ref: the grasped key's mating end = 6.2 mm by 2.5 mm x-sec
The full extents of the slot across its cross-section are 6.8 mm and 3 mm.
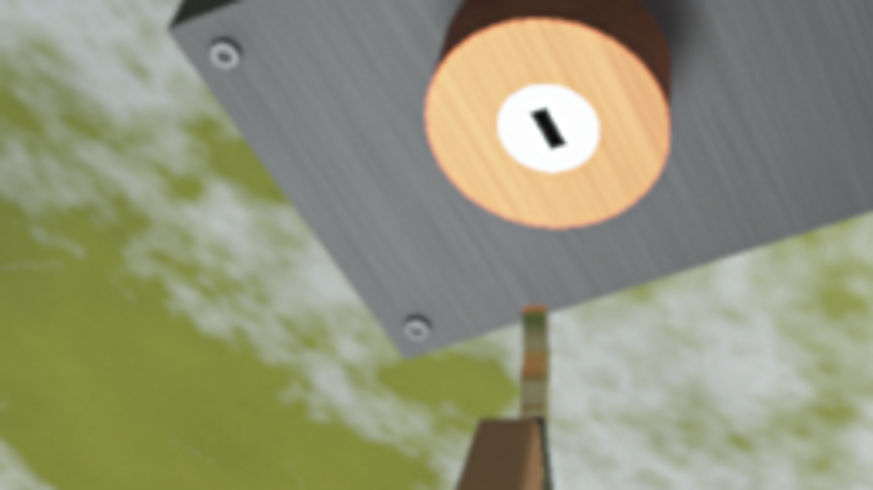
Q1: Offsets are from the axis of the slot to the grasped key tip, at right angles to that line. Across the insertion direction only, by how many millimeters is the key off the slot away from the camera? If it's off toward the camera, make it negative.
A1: -1.4 mm

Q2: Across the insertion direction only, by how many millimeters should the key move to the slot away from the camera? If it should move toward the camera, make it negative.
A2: +1.4 mm

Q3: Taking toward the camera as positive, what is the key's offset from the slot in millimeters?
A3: 1.4 mm

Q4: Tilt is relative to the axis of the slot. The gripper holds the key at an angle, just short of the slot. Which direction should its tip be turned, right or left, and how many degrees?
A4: Right, 5 degrees

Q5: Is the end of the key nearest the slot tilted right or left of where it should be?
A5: left

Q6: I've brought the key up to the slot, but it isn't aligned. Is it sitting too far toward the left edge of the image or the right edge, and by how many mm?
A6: The right edge, 1.7 mm

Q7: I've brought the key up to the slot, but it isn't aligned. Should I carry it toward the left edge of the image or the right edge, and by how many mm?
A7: The left edge, 1.7 mm

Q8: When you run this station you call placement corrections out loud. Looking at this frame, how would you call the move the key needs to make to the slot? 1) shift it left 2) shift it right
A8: 1

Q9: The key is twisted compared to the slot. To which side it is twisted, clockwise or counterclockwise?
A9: Clockwise

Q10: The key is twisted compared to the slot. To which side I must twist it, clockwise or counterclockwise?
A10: Counterclockwise

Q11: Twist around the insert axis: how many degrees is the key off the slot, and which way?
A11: 22°, clockwise
